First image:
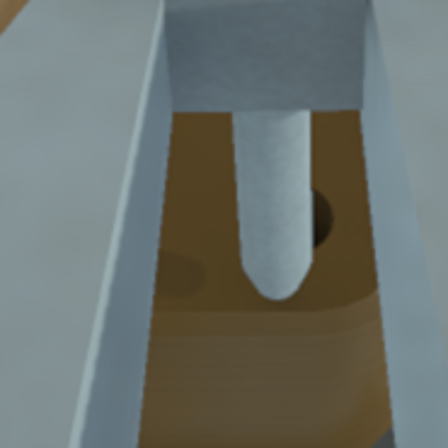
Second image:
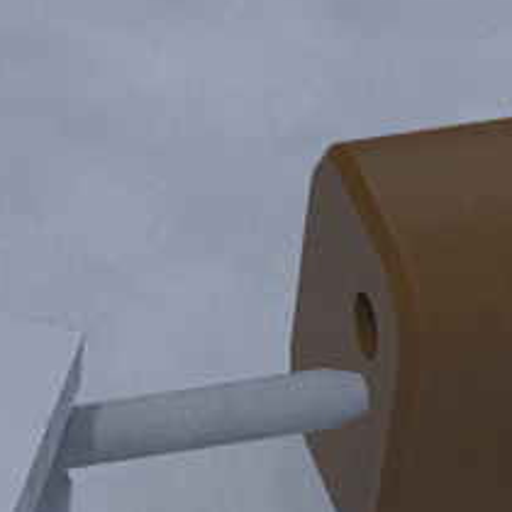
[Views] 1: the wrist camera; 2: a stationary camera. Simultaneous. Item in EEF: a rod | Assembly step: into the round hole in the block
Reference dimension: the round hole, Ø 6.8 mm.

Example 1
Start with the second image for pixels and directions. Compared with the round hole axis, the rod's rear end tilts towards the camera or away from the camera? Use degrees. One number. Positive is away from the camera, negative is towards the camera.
1.4
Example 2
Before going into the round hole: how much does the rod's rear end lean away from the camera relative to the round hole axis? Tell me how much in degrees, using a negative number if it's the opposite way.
1.4
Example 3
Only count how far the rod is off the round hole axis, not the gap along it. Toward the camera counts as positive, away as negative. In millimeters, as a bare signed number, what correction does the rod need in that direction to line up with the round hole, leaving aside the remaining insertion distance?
-3.9
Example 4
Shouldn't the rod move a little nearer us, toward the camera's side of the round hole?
No
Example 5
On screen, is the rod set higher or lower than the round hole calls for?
lower
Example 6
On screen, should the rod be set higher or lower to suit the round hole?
higher
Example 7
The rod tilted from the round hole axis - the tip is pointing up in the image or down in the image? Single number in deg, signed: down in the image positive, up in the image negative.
0.4
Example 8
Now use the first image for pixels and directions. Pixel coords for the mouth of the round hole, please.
(295, 218)
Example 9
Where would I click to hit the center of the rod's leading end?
(277, 278)
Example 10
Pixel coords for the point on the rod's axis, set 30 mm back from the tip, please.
(268, 61)
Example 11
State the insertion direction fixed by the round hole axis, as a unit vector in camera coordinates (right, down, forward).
[0.01, 0.71, 0.70]
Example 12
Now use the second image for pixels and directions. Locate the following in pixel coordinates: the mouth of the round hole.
(365, 325)
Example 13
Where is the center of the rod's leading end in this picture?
(362, 393)
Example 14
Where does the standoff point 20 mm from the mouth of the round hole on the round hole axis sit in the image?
(164, 357)
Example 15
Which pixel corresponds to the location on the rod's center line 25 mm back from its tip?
(105, 432)
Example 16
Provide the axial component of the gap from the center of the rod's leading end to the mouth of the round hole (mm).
2.6 mm
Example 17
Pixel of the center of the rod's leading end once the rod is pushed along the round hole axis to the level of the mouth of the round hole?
(387, 389)
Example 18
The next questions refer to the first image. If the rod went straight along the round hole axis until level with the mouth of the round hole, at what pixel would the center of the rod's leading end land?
(277, 293)
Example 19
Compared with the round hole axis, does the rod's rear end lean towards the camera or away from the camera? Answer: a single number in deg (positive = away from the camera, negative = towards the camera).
1.2
